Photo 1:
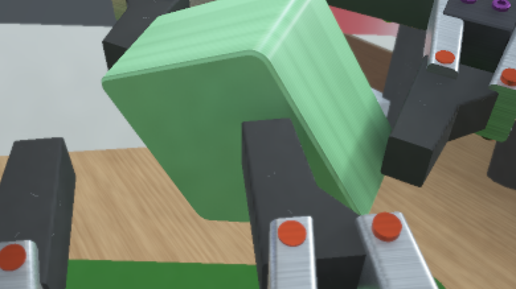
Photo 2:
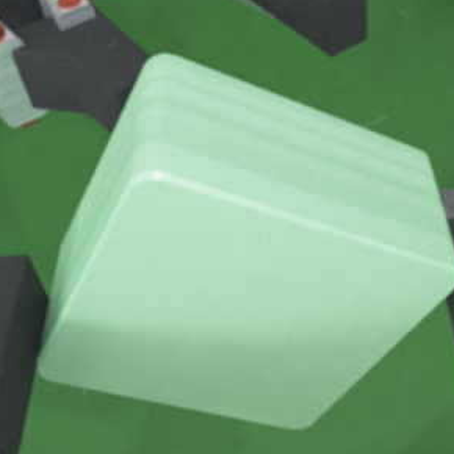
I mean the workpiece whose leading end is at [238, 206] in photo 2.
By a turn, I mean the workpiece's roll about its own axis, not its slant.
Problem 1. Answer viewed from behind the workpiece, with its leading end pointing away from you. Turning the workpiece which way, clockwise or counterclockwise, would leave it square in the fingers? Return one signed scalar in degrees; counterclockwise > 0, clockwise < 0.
31

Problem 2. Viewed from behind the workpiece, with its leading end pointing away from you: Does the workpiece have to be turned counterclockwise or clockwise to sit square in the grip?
counterclockwise
